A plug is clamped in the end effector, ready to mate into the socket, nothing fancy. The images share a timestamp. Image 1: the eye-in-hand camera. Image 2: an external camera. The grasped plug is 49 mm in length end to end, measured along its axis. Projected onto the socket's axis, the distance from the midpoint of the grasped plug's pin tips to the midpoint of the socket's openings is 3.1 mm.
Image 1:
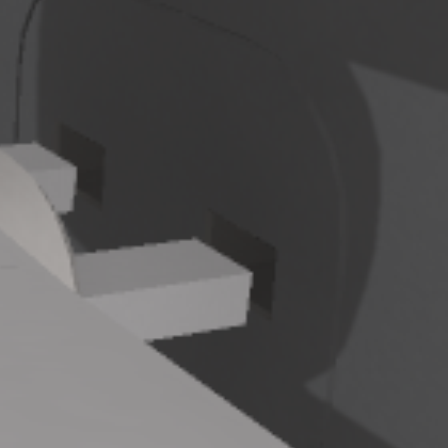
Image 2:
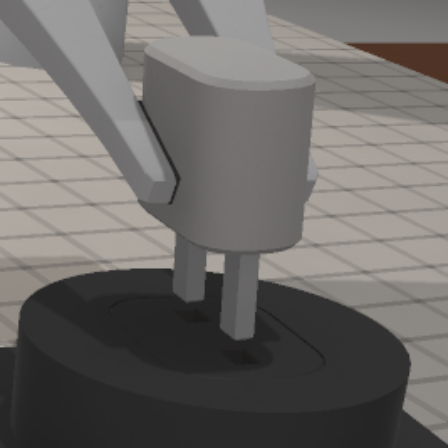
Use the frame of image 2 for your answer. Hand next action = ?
Swing the plug's rear end 4.1° to the right, pivoting on its tip. Shift the plug 1.2 mm to the right and 1.8 mm toward the viewer. Then push it straight in.
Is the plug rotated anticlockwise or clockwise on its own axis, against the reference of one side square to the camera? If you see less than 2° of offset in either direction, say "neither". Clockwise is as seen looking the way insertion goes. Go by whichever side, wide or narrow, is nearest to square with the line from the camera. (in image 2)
anticlockwise
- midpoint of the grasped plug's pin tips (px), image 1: (134, 223)
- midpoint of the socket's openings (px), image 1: (150, 209)
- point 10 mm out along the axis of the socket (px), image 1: (46, 228)
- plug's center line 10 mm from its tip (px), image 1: (28, 237)
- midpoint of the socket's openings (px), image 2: (214, 335)
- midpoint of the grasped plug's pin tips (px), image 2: (211, 315)
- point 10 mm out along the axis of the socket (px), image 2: (221, 285)
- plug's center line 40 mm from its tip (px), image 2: (225, 107)
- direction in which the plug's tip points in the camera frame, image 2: [-0.04, 0.87, 0.49]
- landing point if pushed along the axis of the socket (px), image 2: (209, 331)
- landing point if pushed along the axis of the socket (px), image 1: (167, 217)
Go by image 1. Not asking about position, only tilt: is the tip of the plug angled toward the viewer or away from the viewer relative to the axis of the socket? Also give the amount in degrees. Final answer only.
away, 3.0°
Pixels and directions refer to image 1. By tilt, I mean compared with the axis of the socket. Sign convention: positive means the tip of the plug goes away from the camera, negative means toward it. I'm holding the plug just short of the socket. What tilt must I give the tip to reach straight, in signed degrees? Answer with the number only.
-3.0
